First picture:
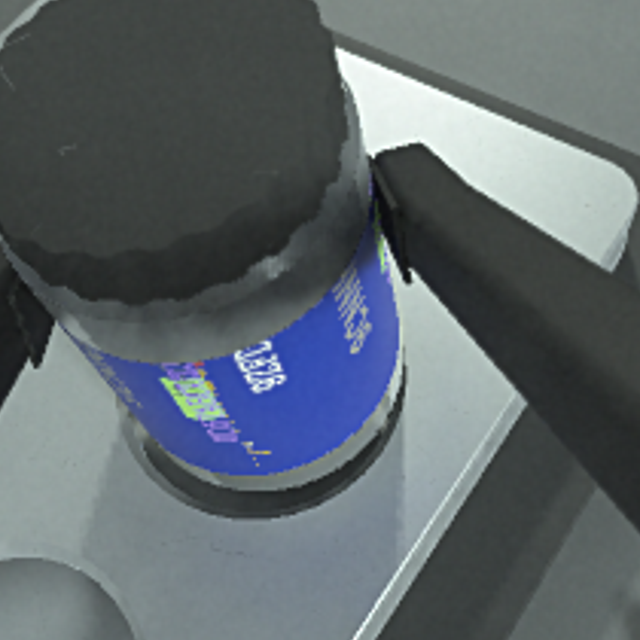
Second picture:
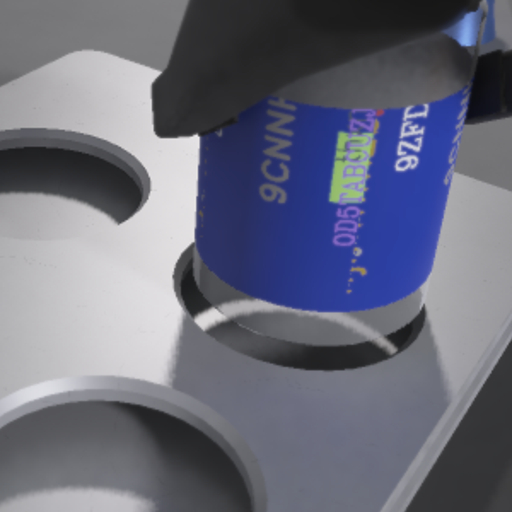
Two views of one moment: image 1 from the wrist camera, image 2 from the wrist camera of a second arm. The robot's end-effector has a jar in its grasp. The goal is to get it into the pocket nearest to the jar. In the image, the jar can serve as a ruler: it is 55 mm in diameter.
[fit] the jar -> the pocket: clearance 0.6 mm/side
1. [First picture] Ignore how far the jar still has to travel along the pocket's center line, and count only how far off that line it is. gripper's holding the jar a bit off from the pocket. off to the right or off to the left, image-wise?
to the right
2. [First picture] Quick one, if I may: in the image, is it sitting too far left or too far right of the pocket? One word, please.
right
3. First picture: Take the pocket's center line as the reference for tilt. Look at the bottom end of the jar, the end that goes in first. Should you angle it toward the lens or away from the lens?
away
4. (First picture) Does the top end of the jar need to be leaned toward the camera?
Yes
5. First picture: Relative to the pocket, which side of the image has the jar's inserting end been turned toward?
Right
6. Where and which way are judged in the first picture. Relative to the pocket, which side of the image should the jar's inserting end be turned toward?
Left
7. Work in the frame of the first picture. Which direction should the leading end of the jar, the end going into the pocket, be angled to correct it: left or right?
left
